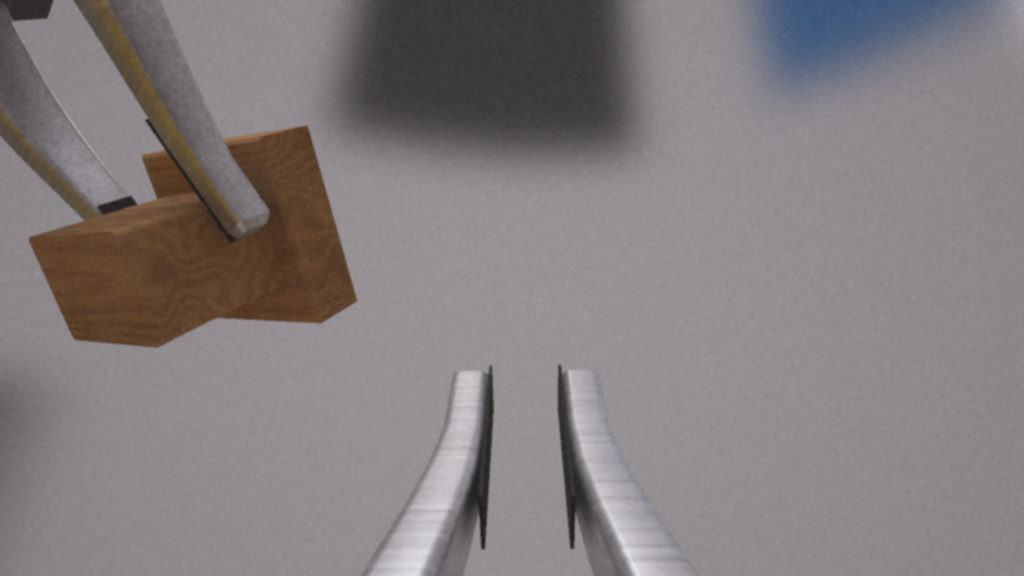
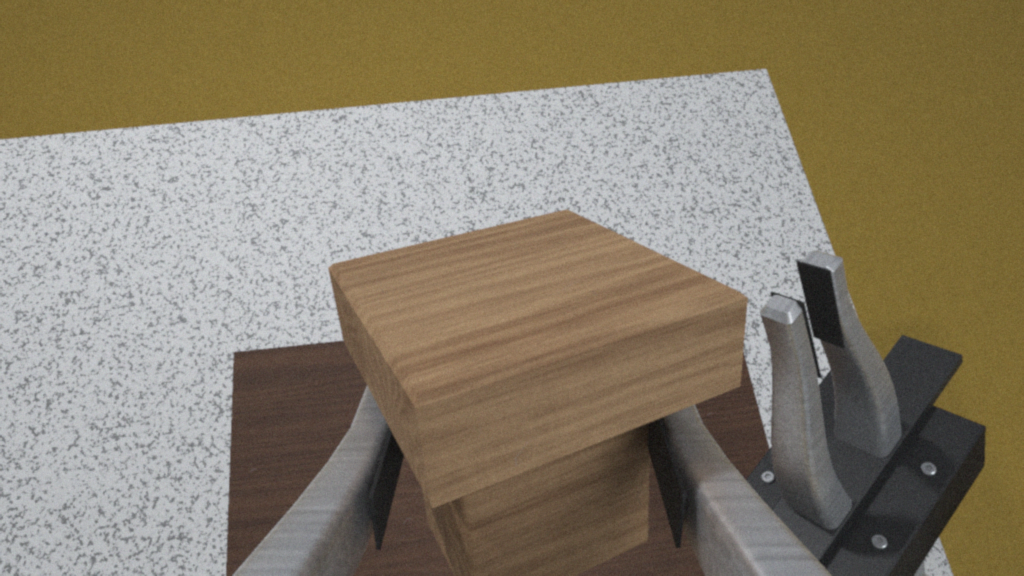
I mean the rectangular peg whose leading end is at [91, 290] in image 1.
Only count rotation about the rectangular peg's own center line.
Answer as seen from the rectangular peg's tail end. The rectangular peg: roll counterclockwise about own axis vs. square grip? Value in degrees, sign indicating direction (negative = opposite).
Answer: 27
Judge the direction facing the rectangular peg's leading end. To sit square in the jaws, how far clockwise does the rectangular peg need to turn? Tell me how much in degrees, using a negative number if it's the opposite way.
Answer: -27
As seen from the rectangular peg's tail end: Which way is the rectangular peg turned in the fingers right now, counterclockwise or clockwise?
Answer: Counterclockwise
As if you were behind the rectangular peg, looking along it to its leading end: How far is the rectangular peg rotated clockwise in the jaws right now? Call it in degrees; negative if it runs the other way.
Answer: -27
